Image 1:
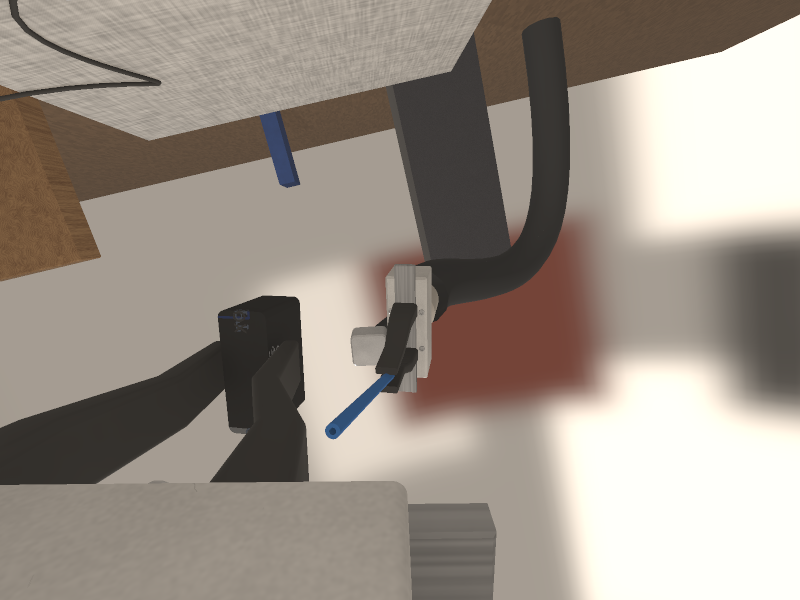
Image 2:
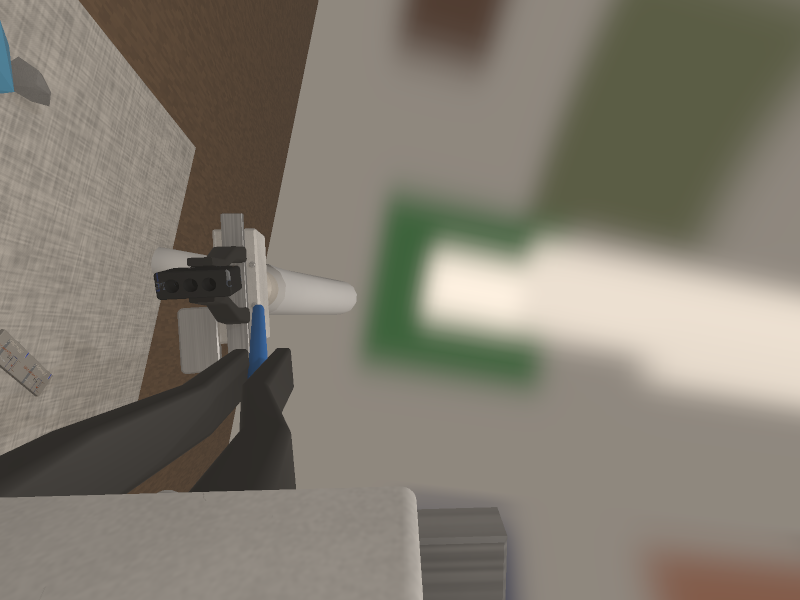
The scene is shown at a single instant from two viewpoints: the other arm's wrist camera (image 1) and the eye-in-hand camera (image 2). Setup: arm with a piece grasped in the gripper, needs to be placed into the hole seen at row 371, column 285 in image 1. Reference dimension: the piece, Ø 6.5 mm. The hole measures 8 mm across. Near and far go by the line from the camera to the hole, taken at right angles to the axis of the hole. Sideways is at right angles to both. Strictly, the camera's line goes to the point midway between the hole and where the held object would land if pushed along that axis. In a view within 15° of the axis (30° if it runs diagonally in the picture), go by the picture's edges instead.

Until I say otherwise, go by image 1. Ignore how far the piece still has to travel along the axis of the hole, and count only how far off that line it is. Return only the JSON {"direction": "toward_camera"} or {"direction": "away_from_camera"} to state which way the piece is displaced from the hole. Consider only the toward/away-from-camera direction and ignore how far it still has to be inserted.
{"direction": "away_from_camera"}
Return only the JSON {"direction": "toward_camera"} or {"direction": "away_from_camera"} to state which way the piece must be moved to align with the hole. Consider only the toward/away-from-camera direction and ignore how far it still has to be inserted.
{"direction": "toward_camera"}
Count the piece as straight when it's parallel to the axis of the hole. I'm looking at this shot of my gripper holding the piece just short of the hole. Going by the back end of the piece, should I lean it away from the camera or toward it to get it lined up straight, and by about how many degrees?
Toward the camera, 8.5°
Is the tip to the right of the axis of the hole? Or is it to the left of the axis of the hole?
Right
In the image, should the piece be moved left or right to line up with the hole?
Left
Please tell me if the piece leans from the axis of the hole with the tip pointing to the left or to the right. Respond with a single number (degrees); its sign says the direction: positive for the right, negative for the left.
-7.1
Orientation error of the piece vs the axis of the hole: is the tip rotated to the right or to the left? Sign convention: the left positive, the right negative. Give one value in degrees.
7.1
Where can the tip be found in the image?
(332, 431)
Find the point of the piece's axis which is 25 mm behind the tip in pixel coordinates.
(351, 413)
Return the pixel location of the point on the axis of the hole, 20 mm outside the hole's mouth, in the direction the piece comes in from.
(306, 353)
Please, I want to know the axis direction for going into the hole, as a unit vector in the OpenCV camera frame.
[-0.18, 0.20, -0.96]
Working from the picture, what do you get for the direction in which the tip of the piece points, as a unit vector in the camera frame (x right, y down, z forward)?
[-0.18, 0.01, -0.98]
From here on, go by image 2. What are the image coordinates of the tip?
(258, 309)
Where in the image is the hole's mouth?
(208, 284)
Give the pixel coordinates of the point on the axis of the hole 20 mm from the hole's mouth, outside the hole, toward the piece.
(196, 290)
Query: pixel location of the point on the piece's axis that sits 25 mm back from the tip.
(258, 319)
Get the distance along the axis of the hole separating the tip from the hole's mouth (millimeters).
7.3 mm
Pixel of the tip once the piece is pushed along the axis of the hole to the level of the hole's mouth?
(260, 307)
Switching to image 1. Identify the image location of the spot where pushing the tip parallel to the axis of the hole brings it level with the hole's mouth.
(326, 441)
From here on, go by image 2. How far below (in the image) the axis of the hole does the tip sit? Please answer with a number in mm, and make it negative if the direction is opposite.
14.3
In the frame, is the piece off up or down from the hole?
down
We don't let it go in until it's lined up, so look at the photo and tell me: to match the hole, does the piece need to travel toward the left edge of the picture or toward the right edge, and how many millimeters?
Toward the left edge, 28.1 mm
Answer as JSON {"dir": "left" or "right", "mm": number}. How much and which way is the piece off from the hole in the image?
{"dir": "right", "mm": 28.1}
